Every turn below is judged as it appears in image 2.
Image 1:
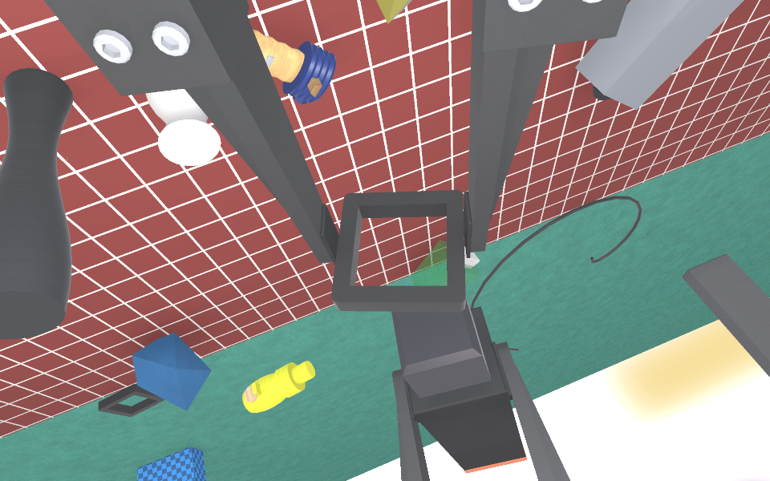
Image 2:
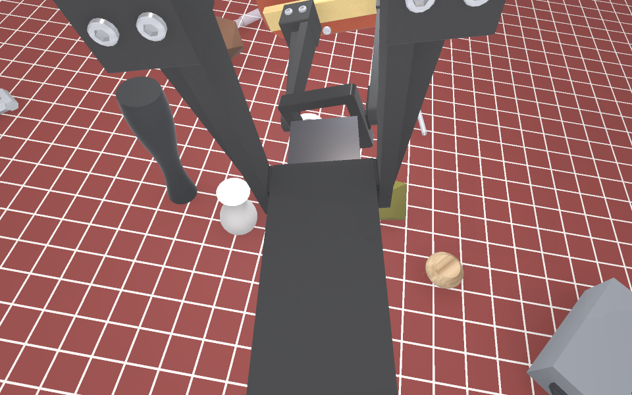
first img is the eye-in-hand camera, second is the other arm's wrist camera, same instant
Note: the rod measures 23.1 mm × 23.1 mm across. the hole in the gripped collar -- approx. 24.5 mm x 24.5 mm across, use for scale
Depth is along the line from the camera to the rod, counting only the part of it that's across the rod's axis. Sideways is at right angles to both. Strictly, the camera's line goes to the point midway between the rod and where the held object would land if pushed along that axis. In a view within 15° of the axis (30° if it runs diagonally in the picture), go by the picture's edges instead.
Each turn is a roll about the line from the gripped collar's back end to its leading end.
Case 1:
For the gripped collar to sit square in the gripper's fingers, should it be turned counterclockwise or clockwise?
Clockwise
